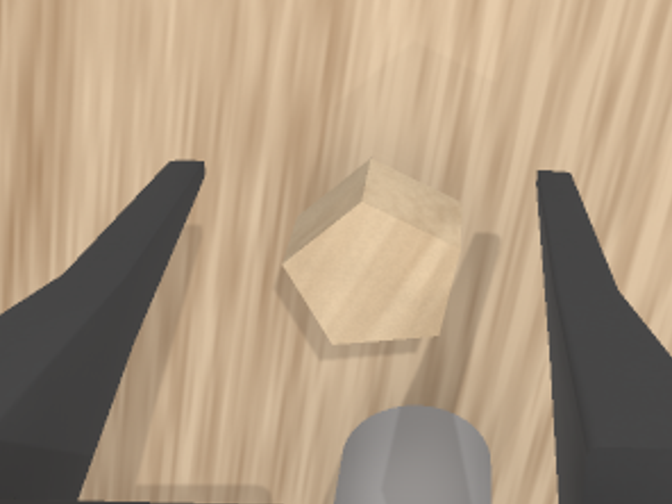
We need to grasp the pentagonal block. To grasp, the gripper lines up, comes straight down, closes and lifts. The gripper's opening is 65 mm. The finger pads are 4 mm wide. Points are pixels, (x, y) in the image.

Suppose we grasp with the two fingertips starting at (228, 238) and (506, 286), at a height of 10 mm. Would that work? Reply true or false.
true
